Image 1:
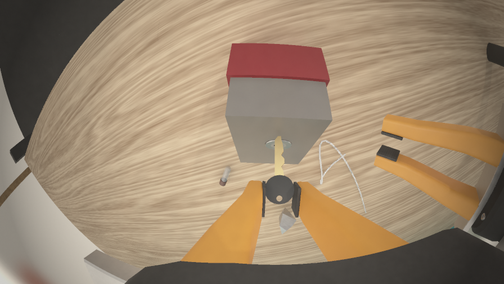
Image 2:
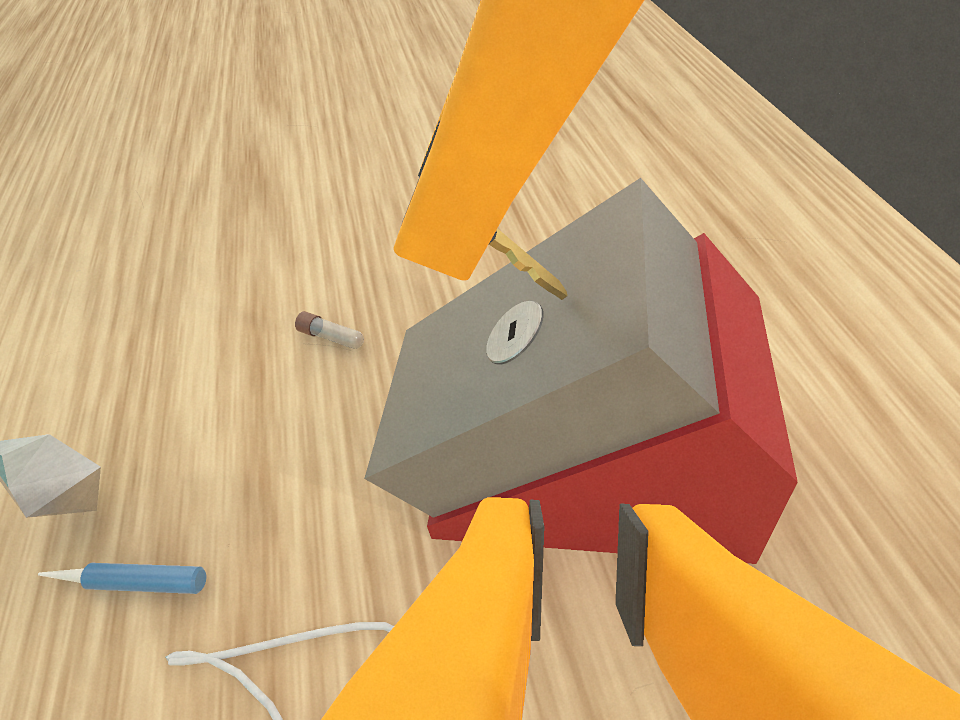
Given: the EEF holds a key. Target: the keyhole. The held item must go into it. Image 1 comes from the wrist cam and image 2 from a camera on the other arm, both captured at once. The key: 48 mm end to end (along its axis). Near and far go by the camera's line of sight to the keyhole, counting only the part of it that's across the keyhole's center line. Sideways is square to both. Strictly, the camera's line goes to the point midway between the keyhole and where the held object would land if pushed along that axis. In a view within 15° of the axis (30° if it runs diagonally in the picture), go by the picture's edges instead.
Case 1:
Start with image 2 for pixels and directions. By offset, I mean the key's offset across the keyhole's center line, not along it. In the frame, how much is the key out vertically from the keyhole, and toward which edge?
17.4 mm, toward the top edge
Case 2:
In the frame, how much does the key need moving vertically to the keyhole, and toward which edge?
17.4 mm, toward the bottom edge
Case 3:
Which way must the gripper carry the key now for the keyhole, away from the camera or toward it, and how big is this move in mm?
Away from the camera, 10.7 mm.
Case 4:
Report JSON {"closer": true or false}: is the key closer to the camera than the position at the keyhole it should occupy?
{"closer": true}
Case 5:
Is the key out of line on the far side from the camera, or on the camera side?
On the camera side, 10.7 mm.
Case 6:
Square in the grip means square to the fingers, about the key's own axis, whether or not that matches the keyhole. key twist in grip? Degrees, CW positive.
-7.8°
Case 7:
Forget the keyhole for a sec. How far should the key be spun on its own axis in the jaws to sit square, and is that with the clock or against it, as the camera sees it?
7.8 degrees with the clock
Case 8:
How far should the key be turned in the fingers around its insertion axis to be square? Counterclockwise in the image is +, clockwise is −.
-7.8°
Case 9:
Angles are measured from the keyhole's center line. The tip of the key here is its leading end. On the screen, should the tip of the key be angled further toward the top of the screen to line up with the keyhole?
No
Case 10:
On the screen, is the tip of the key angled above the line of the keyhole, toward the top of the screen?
Yes
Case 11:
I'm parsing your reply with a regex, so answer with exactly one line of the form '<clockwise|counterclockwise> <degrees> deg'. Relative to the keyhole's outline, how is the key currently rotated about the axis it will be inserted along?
counterclockwise 7.8 deg
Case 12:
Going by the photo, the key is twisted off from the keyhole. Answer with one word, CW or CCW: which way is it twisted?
CCW
